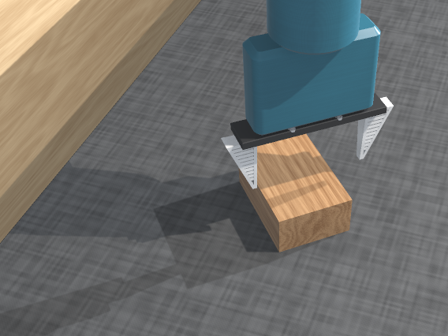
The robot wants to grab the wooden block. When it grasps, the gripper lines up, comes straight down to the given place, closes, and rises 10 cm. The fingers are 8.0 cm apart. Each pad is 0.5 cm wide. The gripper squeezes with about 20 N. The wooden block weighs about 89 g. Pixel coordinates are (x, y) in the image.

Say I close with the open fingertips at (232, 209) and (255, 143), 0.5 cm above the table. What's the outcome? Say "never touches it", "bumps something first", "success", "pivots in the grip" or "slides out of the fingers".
slides out of the fingers
